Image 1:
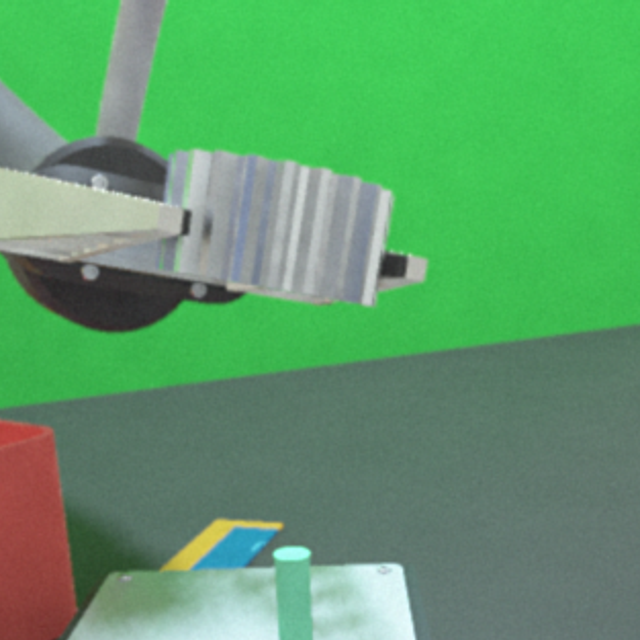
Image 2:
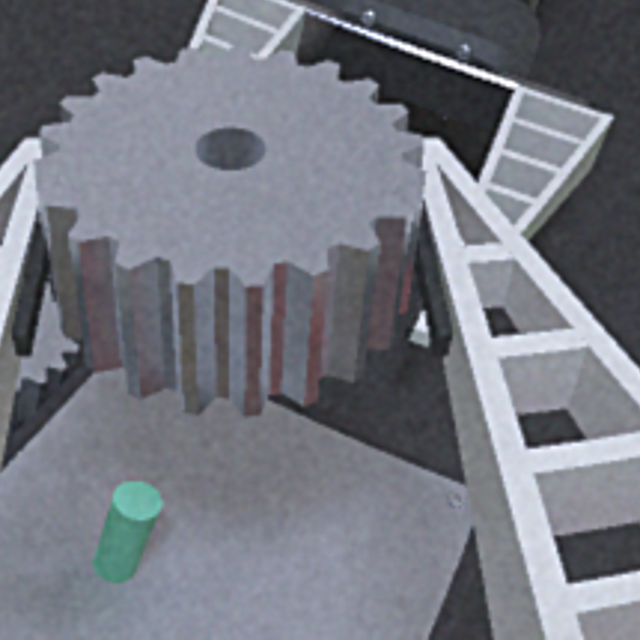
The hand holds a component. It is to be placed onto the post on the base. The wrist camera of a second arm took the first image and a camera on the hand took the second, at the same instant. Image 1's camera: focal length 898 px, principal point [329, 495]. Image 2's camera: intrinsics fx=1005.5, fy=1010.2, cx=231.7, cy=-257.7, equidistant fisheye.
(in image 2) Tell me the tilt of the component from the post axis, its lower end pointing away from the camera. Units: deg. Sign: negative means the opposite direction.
3
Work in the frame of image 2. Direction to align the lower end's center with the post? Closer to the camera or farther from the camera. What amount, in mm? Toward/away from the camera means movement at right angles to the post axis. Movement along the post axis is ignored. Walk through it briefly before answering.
Image 2: lower end at [230, 279], post at [137, 500]
Image 1: lower end at [266, 287], post at [291, 553]
Let g be the gap along the axis, d the offset away from image 2's camera, and s the offset to the right in image 2
s ≈ 2.5 mm
In image 2 it looks 32.0 mm out along the axis: 0.54 g + 0.84 d - 0.01 s = 32.0
In image 1 it looks 56.4 mm out along the axis: 0.93 g - 0.35 d - 0.07 s = 56.4
Solving: g = 60.5 mm, d = -0.8 mm
Answer: 0.8 mm farther
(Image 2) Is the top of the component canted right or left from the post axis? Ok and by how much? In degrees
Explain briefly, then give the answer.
Lower end at [230, 279]
20 mm back along its center line: [230, 165]
If it were straight, that would be at [266, 168]
The difference has a component of 35.8 px left
At about 8.3 px/mm, that's 35.8 / 8.3 = 4.3 mm
Its top leans asin(4.3 / 20) = 12° that way, so its lower end points right
Answer: 12 deg left
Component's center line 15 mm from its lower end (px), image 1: [277, 214]
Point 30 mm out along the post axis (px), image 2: [170, 403]
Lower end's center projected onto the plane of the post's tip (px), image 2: [150, 506]
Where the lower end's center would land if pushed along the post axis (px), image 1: [280, 554]
